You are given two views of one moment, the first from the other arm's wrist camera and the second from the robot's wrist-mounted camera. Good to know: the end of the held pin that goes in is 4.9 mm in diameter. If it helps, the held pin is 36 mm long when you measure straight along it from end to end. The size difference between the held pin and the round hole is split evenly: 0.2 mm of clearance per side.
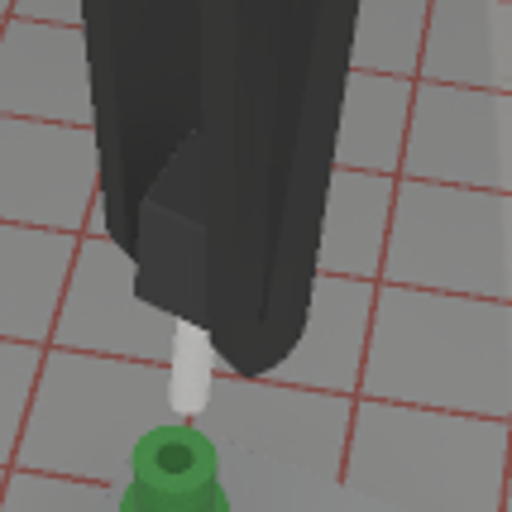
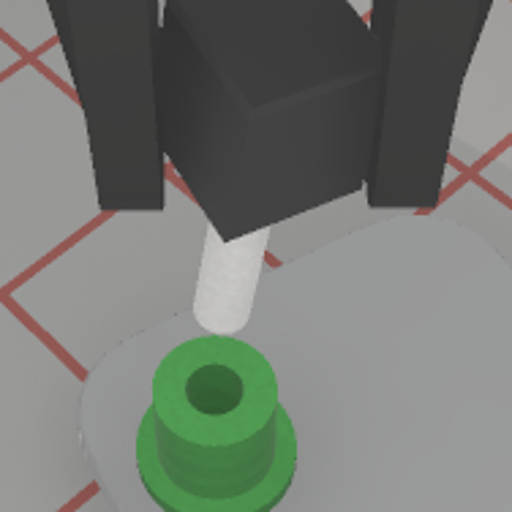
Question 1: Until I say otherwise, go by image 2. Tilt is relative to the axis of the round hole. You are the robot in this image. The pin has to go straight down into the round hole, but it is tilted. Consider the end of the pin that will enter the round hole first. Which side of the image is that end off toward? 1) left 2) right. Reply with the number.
1

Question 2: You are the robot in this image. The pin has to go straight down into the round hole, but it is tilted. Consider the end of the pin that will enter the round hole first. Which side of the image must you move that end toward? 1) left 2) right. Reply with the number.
2

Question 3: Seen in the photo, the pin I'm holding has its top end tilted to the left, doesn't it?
No

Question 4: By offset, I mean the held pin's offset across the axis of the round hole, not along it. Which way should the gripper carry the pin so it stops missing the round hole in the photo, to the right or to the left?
It should carry it to the left.

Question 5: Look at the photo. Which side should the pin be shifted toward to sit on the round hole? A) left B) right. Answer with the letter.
A

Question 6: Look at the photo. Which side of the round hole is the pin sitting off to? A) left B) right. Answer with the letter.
B

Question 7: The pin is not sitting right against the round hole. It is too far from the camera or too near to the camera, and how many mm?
Too far from the camera, by 1.5 mm.

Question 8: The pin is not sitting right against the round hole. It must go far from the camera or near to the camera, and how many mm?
Near to the camera, by 1.5 mm.
